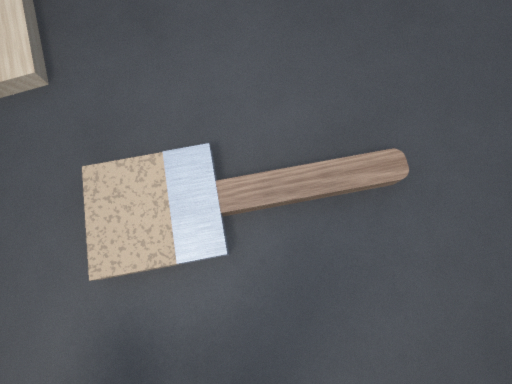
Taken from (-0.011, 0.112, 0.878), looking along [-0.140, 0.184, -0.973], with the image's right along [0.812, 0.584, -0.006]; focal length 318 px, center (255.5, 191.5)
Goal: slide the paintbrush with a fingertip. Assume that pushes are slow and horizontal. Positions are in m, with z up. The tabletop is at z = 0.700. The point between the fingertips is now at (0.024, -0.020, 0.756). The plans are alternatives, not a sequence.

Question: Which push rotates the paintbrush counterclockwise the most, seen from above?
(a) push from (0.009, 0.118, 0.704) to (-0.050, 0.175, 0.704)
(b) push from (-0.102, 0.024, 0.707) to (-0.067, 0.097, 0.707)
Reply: (a)
